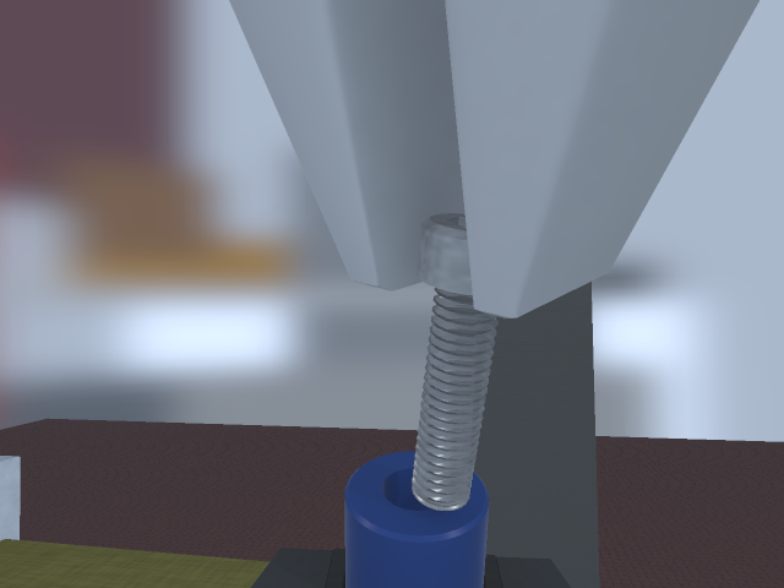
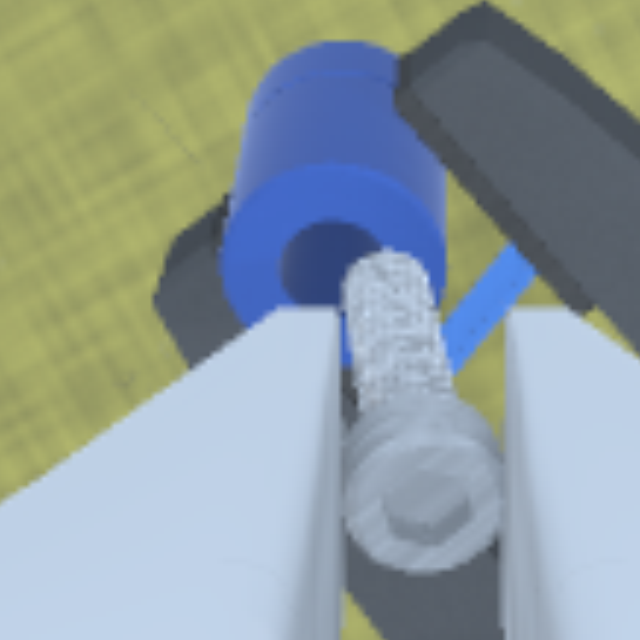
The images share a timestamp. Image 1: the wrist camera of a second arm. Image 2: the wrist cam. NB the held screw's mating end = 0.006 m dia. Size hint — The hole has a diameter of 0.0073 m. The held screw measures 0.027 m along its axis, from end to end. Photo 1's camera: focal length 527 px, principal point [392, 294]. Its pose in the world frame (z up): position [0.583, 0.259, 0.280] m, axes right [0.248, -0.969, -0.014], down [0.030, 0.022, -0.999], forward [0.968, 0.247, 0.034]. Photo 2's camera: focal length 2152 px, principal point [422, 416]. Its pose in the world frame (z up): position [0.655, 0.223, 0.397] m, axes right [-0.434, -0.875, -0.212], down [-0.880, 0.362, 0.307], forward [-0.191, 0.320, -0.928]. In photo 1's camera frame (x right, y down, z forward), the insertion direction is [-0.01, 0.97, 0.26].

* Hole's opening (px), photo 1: [416, 488]
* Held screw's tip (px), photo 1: [440, 491]
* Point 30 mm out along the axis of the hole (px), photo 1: [424, 201]
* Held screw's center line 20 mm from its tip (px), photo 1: [466, 304]
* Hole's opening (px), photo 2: [333, 270]
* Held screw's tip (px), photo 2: [385, 288]
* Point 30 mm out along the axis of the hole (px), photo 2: [314, 511]
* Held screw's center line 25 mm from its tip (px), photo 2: [424, 487]
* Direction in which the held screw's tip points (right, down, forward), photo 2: [-0.10, -0.50, 0.86]
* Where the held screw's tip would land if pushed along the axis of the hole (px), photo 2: [386, 278]
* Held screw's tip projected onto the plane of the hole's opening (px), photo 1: [439, 505]
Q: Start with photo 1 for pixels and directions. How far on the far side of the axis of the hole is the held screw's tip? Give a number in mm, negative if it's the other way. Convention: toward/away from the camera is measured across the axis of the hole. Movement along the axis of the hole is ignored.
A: -3
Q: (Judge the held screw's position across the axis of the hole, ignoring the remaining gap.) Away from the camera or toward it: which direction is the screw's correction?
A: Away from the camera.
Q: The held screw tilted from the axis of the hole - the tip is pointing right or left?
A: Left
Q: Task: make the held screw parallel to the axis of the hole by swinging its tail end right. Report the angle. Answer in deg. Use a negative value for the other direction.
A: -5
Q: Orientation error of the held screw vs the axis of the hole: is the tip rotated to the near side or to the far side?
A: Far side
